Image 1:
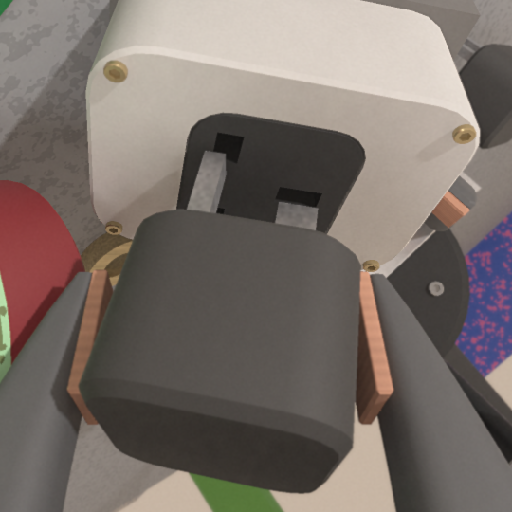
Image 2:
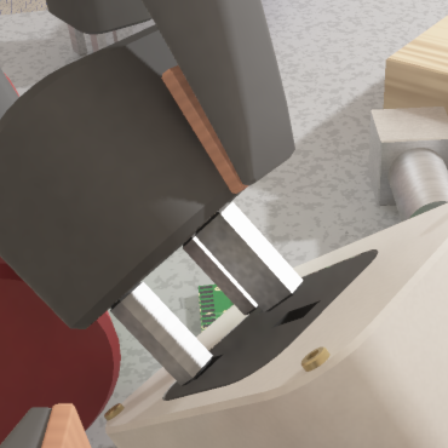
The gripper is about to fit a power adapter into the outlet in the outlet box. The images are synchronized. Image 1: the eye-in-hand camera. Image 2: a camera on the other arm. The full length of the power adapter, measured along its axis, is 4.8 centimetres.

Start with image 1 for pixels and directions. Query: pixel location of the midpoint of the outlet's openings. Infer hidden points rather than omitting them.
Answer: [263, 192]
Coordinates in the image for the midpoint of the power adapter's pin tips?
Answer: [261, 203]
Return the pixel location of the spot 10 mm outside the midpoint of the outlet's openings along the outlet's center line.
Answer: [262, 230]
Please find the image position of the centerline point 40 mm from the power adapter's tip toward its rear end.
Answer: [222, 399]
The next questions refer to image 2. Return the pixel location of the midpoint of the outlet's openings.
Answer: [270, 323]
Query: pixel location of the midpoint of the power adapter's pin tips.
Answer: [260, 316]
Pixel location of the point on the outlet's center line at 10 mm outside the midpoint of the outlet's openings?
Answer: [238, 277]
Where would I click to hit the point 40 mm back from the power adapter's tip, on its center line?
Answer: [102, 143]
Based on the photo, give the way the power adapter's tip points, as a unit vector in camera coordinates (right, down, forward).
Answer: [0.66, 0.74, 0.15]
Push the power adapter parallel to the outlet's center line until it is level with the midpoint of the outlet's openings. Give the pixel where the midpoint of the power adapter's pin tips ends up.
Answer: [267, 326]
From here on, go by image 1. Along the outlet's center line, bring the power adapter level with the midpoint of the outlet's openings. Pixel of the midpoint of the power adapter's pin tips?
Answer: [262, 195]
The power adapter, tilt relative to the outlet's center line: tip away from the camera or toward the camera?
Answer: toward
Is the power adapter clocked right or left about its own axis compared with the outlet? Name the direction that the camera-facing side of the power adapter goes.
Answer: left
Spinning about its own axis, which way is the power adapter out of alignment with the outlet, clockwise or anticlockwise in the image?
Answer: It's out anticlockwise.
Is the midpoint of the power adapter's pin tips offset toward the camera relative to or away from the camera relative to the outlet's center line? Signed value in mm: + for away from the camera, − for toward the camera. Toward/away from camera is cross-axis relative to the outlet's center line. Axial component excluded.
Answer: 1
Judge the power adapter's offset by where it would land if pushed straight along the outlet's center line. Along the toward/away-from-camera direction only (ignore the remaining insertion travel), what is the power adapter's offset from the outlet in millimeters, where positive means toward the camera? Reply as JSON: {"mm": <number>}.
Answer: {"mm": -1}
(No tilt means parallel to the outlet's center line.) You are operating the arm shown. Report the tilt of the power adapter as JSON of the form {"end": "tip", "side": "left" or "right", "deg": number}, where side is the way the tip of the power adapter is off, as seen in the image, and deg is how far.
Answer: {"end": "tip", "side": "right", "deg": 8}
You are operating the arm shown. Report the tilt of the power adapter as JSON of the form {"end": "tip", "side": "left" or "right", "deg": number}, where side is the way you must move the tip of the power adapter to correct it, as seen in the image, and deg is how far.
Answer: {"end": "tip", "side": "left", "deg": 8}
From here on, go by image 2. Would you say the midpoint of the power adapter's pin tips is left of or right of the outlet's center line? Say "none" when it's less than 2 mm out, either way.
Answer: none
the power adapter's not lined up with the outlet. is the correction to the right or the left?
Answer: to the right
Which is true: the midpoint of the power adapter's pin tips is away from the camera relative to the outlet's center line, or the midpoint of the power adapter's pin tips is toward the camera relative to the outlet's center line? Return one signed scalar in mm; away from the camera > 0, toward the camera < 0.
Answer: -1
